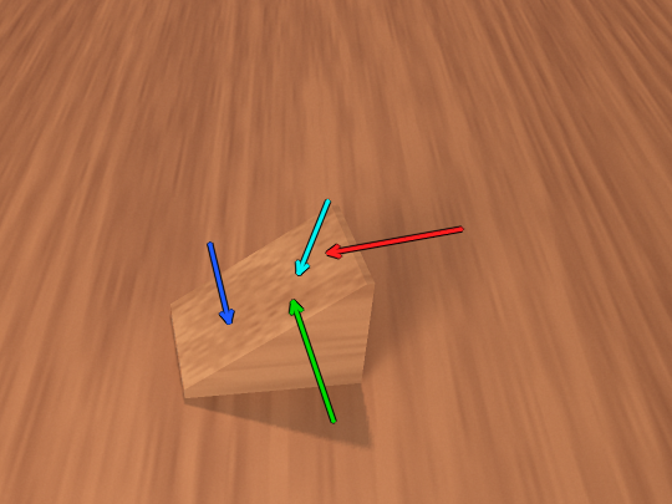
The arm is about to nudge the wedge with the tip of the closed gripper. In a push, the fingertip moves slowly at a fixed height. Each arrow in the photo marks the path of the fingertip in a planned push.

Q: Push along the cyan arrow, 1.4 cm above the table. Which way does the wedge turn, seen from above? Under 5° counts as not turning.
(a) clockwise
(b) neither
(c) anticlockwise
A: b

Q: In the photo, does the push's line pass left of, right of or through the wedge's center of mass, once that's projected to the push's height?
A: Through it

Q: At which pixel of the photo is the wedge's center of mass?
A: (286, 312)

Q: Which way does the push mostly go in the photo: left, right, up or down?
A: down
